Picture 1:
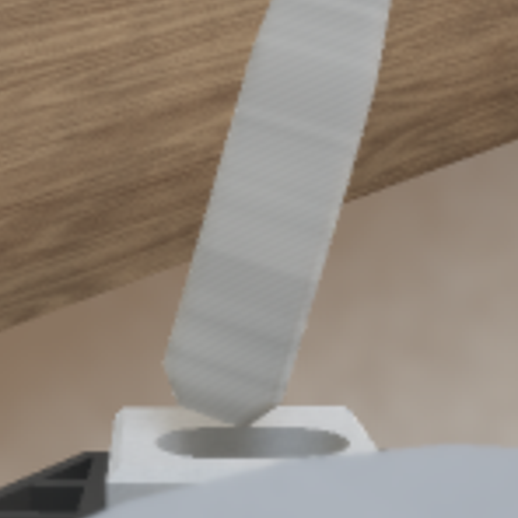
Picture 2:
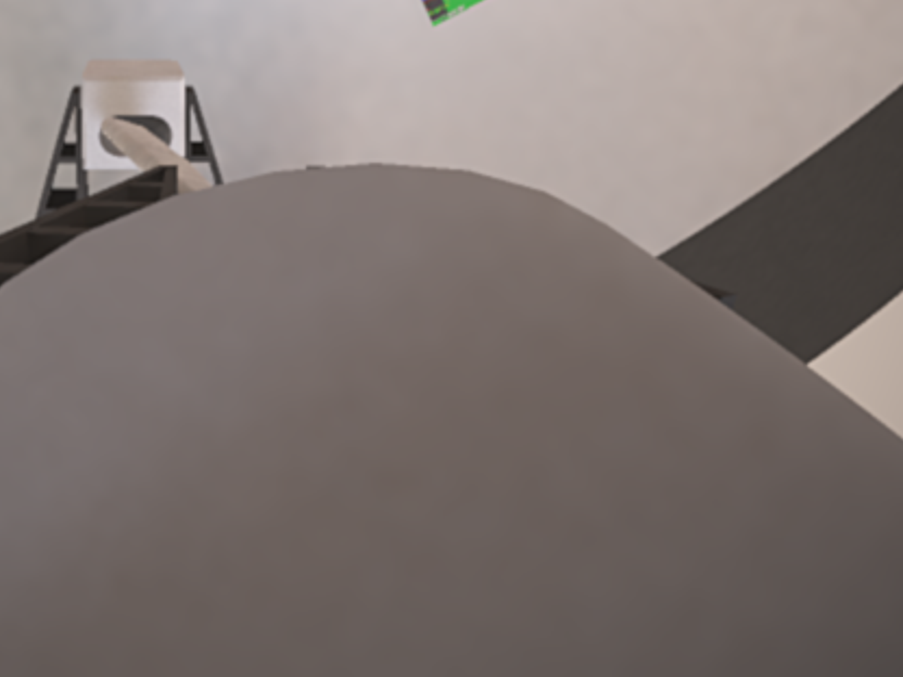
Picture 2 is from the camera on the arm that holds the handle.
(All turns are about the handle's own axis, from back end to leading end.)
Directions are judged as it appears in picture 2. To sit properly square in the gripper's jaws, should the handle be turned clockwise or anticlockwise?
Anticlockwise
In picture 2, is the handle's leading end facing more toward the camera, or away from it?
Away
